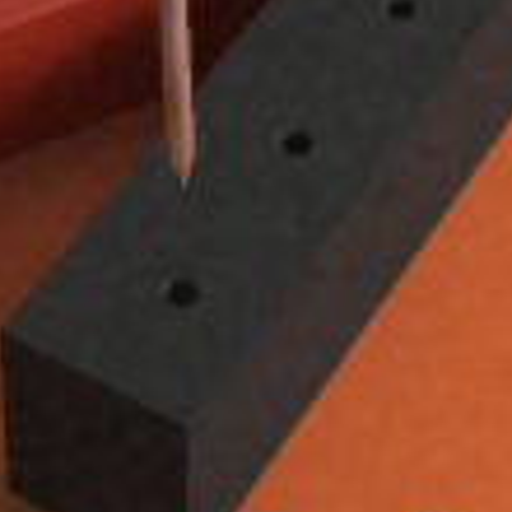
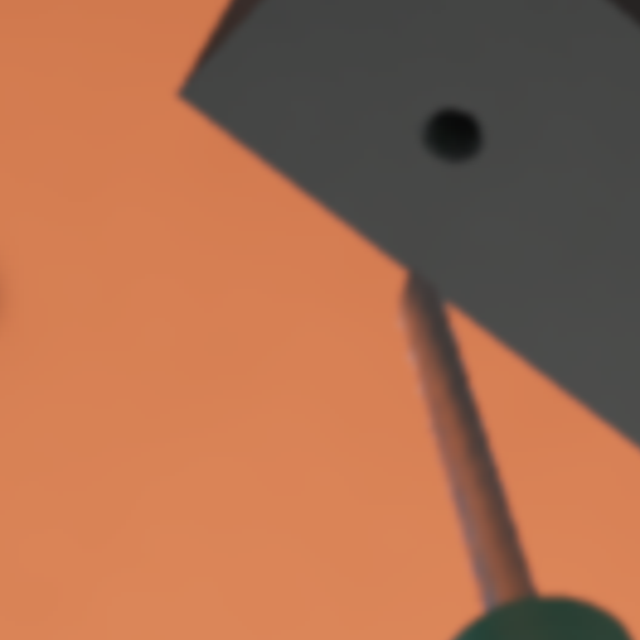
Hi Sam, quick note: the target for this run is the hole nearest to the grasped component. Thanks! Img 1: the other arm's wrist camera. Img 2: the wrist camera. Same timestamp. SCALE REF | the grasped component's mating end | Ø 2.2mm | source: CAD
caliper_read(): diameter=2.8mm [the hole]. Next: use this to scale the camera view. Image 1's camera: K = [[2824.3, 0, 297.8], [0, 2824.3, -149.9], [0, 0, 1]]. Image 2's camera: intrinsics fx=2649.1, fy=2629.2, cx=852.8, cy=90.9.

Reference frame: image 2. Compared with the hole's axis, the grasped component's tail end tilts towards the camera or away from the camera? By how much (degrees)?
towards, 6 degrees
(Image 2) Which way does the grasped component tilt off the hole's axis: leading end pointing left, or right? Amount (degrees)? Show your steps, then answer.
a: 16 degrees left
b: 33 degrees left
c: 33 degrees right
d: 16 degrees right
Leading end at (410, 271)
20 mm back along its center line: (479, 500)
If it were straight, that would be at (330, 514)
The difference has a component of 137.4 px right
At about 25.18 px/mm, that's 137.4 / 25.18 = 5.5 mm
Its tail end leans asin(5.5 / 20) = 16° that way, so its leading end points left
=> a
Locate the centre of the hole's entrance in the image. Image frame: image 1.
(180, 291)
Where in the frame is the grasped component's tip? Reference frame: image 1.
(182, 185)
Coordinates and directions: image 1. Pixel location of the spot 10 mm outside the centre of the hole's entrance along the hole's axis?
(181, 220)
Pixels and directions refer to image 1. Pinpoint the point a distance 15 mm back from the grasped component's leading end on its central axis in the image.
(173, 32)
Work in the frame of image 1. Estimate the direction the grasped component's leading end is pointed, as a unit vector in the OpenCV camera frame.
[0.03, 0.89, 0.46]
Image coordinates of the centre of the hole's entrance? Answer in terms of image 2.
(452, 133)
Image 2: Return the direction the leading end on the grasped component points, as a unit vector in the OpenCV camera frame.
[-0.28, -0.40, 0.87]
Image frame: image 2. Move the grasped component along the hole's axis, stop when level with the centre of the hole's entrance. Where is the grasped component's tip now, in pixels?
(455, 134)
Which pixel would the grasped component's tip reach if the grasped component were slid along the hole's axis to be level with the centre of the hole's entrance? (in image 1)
(180, 290)
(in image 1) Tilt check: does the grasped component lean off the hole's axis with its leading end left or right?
right
